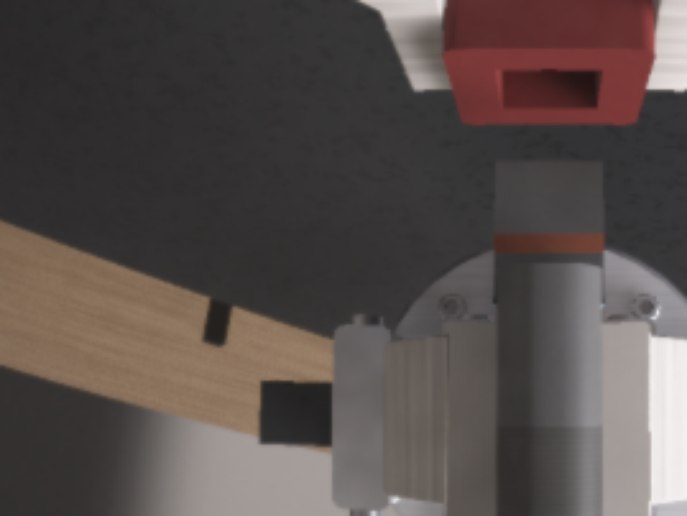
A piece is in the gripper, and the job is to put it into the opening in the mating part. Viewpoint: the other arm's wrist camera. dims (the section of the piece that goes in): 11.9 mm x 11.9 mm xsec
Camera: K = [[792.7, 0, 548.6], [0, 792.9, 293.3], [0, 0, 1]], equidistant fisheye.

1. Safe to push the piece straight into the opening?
Yes. It's lined up and straight, so guide it straight in.

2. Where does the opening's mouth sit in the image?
(549,90)

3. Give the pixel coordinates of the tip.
(549,173)

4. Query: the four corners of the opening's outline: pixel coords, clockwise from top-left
(495,69), (602,69), (596,109), (501,109)

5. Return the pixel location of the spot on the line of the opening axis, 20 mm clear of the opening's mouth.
(549,250)

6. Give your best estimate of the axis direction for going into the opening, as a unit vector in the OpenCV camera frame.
[0.00, -0.99, 0.14]

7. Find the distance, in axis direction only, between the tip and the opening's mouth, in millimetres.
10.7

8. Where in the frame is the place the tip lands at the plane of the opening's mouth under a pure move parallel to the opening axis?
(549,90)
